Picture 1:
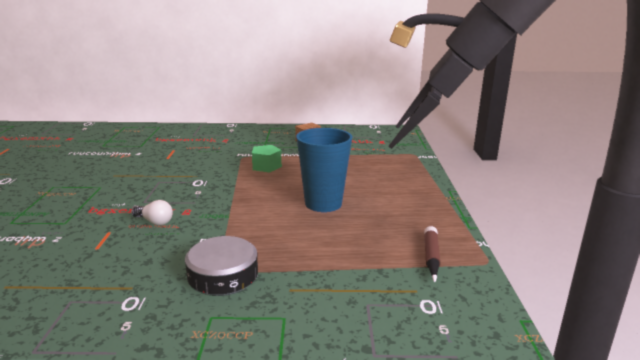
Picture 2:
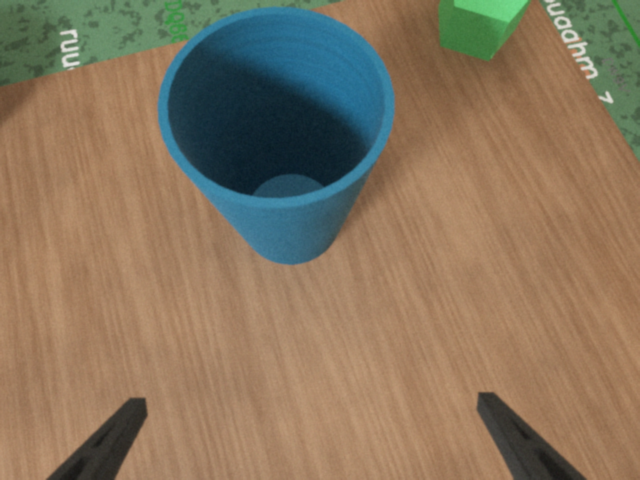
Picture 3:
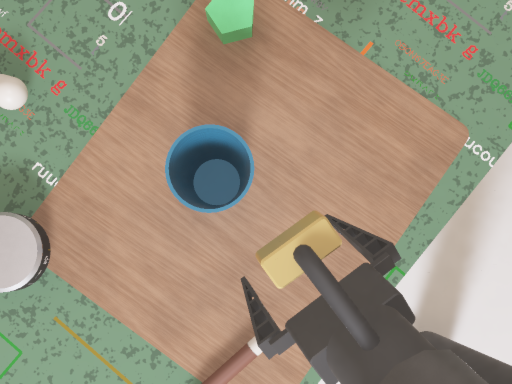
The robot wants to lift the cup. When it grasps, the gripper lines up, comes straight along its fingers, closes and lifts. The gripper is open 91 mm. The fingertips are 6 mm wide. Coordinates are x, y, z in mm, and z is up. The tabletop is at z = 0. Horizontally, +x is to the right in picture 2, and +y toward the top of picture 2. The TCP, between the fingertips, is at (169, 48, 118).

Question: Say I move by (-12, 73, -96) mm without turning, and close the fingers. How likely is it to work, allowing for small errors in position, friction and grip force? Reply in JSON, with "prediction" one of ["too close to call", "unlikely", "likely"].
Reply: {"prediction": "unlikely"}
